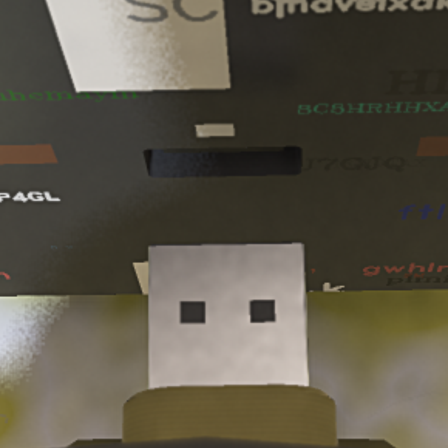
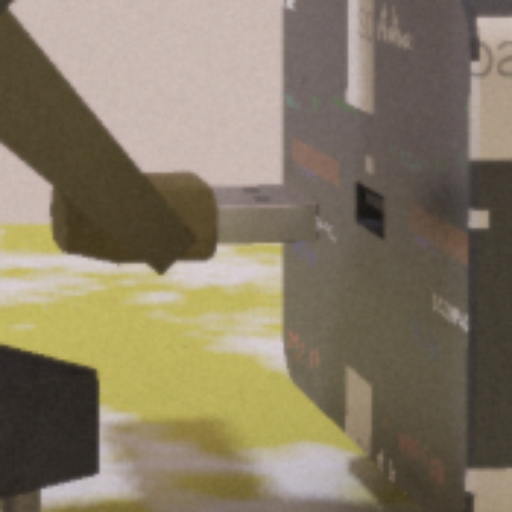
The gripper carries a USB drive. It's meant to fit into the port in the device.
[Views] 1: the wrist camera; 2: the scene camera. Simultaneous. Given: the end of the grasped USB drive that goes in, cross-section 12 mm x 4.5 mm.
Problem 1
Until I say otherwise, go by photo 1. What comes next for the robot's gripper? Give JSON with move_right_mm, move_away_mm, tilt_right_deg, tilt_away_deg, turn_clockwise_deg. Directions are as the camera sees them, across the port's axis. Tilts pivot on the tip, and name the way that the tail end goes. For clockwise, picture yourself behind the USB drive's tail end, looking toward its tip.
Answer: {"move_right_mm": -0.2, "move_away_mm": 0.1, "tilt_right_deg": -1, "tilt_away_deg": 0, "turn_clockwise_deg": -2}
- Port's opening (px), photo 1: (223, 162)
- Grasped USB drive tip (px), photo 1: (226, 253)
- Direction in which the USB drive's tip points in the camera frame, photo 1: [-0.02, -0.96, 0.28]
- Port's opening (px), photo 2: (369, 210)
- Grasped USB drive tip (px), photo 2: (304, 212)
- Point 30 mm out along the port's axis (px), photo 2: (116, 218)
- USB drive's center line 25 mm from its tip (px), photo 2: (93, 218)
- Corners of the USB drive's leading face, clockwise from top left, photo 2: (291, 183), (318, 203), (317, 241), (290, 220)
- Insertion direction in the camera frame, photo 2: [1.00, -0.03, 0.09]
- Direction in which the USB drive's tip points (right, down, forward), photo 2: [0.99, -0.03, 0.10]
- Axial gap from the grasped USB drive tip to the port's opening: 7.9 mm
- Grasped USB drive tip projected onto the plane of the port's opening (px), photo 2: (370, 209)
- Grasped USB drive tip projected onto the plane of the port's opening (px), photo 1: (226, 161)
